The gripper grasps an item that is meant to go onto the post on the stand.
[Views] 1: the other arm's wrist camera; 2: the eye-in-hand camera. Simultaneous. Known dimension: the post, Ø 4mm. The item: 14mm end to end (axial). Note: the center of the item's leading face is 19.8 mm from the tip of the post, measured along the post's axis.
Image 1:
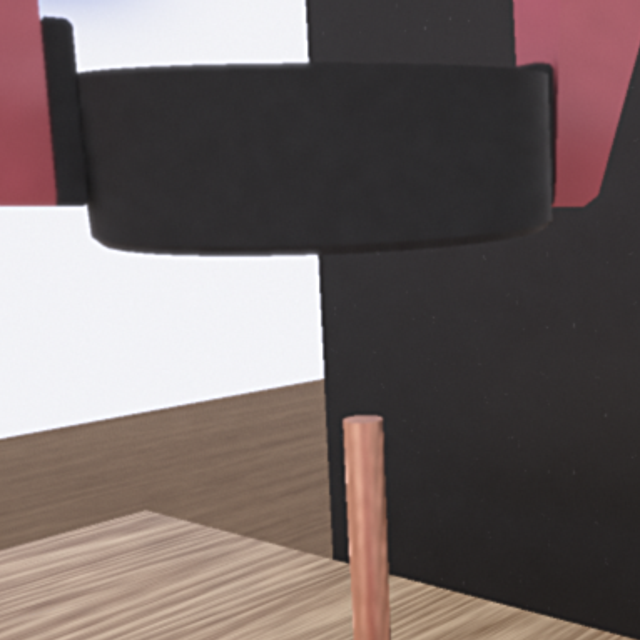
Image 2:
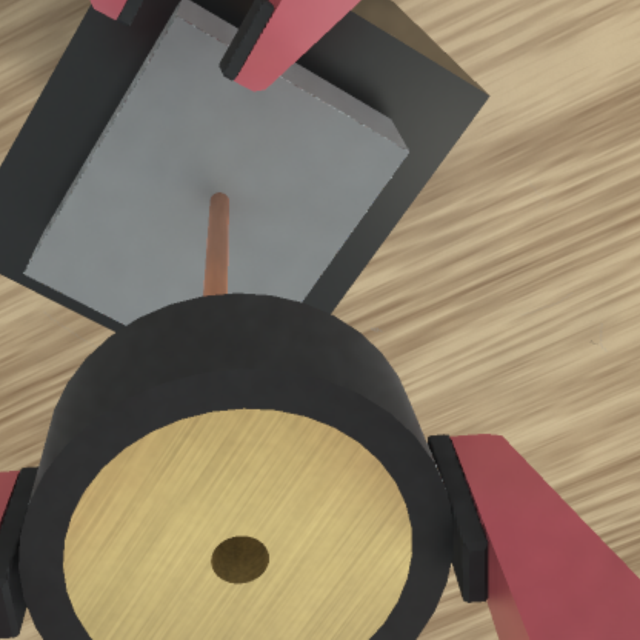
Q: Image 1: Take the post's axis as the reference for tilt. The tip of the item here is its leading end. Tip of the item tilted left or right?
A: Right
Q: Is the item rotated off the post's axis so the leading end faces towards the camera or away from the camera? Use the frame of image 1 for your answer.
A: Away
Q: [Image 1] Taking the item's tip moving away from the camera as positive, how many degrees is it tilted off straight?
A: 3°
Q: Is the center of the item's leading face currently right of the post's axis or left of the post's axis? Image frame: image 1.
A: Left
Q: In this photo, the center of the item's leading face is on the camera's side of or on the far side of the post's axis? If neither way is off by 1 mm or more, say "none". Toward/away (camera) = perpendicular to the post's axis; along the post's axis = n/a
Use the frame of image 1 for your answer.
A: Camera's side
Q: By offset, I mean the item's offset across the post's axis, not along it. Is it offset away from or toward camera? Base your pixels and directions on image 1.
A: Toward
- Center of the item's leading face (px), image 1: [334, 231]
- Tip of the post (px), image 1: [363, 419]
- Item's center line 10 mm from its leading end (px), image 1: [325, 126]
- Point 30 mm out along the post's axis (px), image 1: [350, 127]
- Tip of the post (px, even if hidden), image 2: [211, 371]
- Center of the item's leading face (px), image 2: [233, 455]
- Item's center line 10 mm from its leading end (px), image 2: [237, 524]
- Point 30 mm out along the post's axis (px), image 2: [203, 556]
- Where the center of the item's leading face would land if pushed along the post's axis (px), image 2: [233, 350]
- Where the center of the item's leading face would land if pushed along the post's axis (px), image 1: [343, 428]
